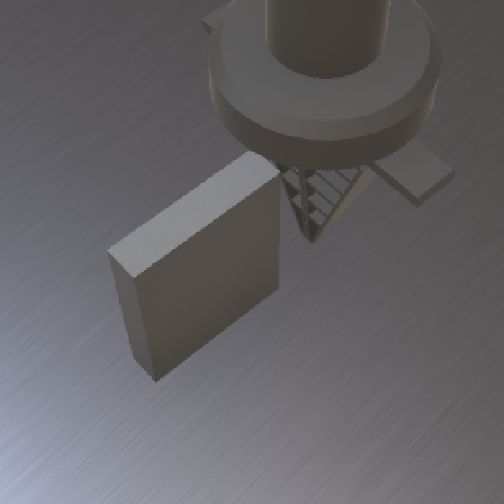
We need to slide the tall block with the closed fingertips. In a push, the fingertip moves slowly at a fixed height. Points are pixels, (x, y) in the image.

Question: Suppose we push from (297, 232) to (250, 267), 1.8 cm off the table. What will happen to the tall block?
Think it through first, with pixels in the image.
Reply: In the image, it goes mostly left.
The center of mass is at (201, 271). Projected to the push's height, it's at (204, 301).
The push's line passes through the center of mass.
Pushing left, through the center of mass, slides it with almost no turn.
Answer: It slides along with almost no turn.
